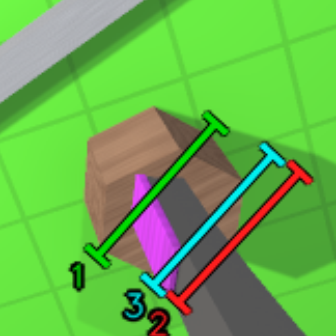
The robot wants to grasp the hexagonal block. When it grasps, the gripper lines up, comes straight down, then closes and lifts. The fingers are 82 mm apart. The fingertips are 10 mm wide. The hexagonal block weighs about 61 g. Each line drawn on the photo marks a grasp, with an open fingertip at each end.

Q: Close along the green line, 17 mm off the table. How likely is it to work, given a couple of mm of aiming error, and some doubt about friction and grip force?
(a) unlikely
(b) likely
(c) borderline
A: b
